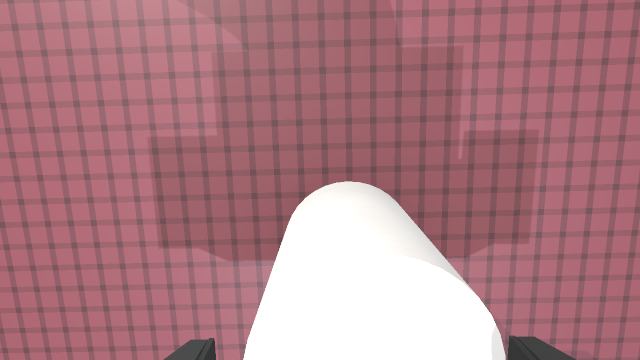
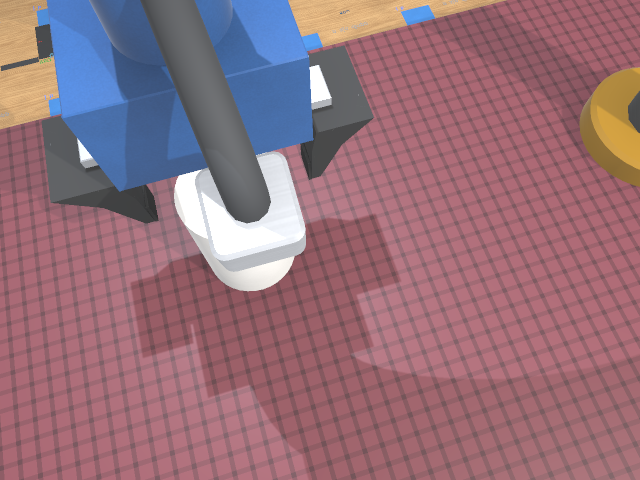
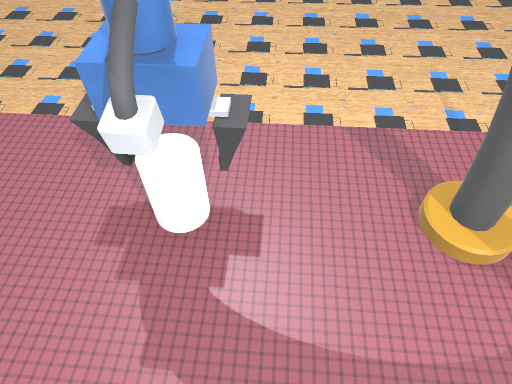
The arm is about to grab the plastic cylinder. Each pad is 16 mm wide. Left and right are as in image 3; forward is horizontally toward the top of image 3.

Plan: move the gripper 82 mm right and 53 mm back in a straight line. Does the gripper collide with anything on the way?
Yes.
